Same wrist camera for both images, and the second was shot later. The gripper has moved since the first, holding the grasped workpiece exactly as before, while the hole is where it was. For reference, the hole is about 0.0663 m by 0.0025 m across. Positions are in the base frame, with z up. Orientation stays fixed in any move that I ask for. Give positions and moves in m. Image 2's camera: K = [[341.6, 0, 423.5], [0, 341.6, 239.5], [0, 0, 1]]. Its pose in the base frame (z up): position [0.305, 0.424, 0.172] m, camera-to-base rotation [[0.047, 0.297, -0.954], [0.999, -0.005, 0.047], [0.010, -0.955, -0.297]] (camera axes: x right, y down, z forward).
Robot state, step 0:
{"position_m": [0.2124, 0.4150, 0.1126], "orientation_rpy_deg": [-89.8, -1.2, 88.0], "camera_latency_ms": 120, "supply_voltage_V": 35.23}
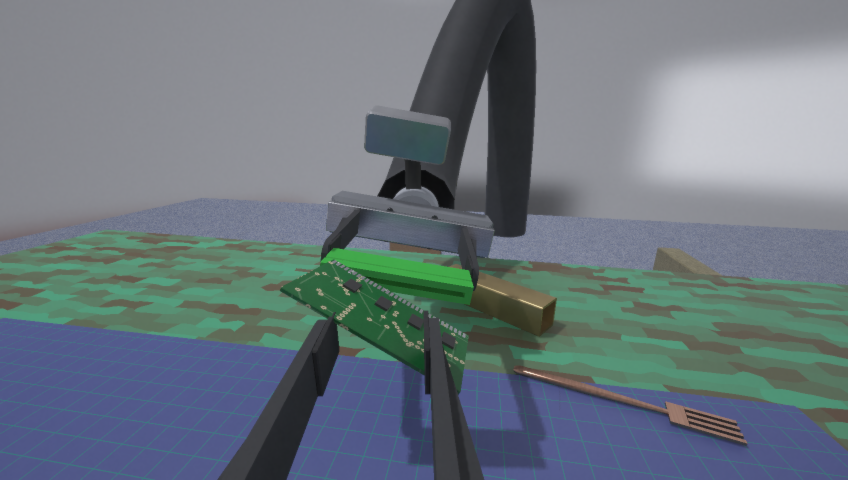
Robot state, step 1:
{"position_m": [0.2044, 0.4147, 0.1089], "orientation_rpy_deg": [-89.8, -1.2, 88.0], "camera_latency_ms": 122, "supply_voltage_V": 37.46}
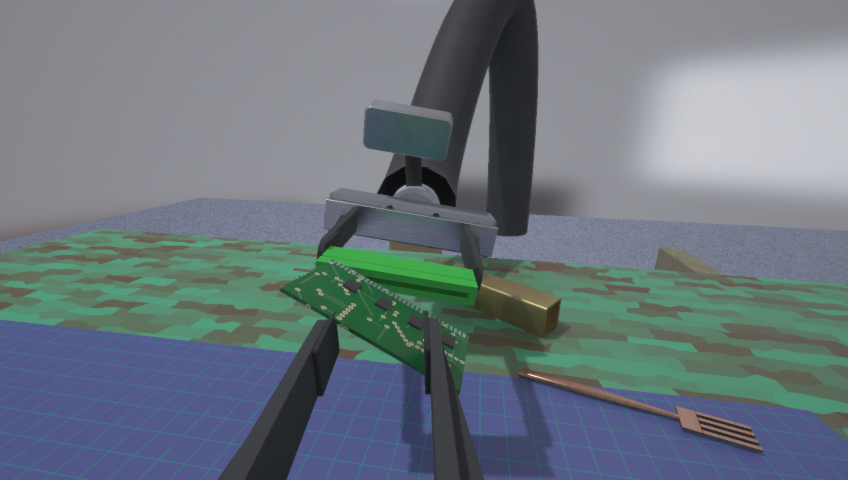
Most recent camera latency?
122 ms
